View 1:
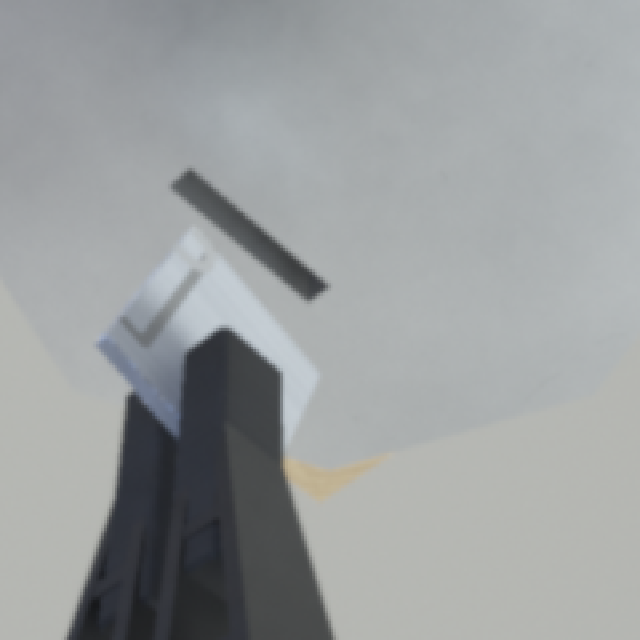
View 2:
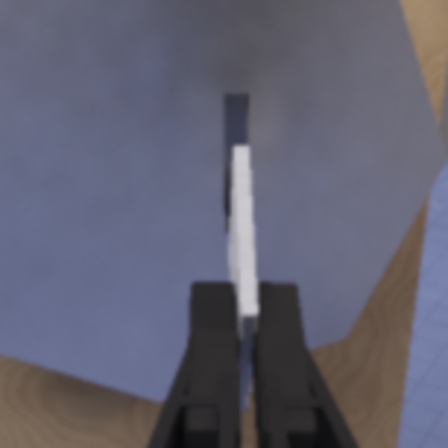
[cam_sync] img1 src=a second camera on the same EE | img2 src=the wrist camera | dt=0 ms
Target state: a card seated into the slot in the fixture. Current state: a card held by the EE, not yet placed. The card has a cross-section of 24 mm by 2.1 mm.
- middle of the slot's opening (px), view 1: (251, 237)
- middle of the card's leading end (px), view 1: (253, 305)
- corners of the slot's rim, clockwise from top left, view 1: (168, 186), (190, 167), (330, 286), (308, 303)
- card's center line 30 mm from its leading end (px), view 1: (182, 418)
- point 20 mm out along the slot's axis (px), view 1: (250, 333)
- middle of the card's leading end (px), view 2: (237, 201)
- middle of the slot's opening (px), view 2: (236, 166)
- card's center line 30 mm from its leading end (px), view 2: (244, 354)
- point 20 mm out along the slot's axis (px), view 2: (238, 220)
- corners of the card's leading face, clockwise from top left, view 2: (234, 144), (248, 144), (240, 251), (228, 251)
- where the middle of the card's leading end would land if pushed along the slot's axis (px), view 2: (236, 164)
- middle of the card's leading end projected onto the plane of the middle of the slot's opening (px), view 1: (253, 239)
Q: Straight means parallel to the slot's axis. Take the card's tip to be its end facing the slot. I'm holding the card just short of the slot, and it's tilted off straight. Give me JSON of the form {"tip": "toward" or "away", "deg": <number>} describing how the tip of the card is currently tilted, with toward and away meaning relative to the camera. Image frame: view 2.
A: {"tip": "toward", "deg": 19}
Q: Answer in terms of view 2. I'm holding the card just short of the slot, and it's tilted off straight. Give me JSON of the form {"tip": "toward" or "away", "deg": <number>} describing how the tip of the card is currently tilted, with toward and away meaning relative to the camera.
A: {"tip": "toward", "deg": 19}
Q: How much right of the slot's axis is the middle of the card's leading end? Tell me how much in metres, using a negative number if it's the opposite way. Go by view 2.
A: 0.0000
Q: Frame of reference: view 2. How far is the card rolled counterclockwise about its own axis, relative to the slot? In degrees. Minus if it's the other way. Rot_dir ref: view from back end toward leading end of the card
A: -2
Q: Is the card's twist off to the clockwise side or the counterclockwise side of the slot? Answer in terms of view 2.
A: clockwise
